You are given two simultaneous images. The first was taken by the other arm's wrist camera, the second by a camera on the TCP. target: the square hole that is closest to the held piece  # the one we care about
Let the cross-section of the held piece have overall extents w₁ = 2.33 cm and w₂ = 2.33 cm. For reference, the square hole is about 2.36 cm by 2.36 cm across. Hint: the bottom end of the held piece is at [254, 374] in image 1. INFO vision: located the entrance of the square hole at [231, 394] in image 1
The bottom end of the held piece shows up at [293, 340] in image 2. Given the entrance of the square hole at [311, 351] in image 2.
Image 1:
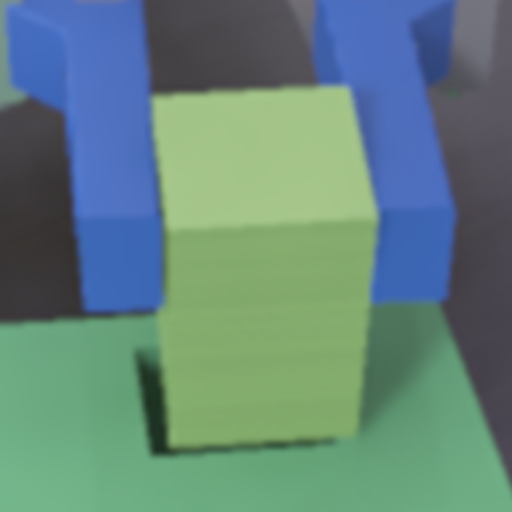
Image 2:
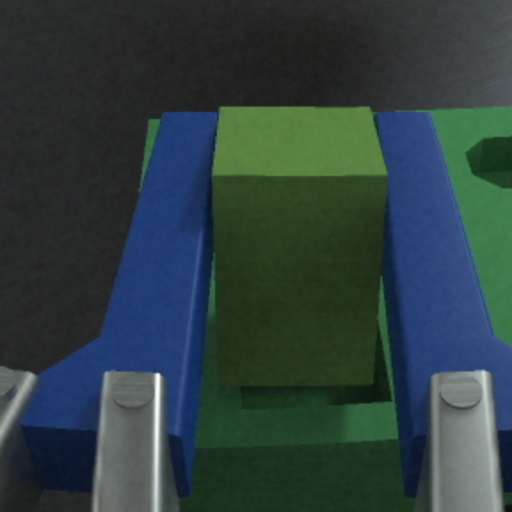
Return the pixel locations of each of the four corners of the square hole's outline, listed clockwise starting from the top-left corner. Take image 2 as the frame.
[238, 303], [374, 297], [392, 401], [240, 409]
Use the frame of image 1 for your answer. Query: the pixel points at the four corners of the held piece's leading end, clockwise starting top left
[157, 316], [331, 305], [356, 436], [170, 448]
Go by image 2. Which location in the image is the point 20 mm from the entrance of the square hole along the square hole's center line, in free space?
[312, 263]
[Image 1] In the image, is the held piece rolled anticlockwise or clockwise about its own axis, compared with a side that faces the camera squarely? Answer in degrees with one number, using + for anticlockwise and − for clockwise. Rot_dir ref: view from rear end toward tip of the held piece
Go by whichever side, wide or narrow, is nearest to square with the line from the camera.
7.4
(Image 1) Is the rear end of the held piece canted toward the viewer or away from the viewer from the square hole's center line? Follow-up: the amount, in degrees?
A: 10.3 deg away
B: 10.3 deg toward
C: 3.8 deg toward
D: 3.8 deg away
B
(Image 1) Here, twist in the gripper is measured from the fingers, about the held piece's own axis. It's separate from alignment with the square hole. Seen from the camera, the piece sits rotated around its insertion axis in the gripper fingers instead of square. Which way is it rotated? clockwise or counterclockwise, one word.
counterclockwise
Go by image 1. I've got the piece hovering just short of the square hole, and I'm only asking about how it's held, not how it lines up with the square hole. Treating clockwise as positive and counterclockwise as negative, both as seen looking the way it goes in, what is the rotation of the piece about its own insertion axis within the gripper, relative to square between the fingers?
-1.5°
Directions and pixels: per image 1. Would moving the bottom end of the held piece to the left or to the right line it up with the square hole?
left
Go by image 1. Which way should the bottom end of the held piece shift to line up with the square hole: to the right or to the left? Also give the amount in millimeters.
left, 2.8 mm
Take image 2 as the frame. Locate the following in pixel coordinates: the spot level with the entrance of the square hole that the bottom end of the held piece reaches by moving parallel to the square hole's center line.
[293, 352]
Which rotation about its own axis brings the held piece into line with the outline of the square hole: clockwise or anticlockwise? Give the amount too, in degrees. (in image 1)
anticlockwise, 1.8 deg
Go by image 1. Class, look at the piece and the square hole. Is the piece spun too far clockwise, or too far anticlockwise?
clockwise
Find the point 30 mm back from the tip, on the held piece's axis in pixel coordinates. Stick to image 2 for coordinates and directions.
[296, 176]
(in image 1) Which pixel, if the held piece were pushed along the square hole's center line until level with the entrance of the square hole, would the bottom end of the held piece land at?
[253, 393]
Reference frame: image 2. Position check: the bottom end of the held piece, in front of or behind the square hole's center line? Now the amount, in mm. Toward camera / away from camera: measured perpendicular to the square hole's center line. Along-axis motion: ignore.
in front, 0.3 mm
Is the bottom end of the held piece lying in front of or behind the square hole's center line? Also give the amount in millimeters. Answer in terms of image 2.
in front, 0.3 mm
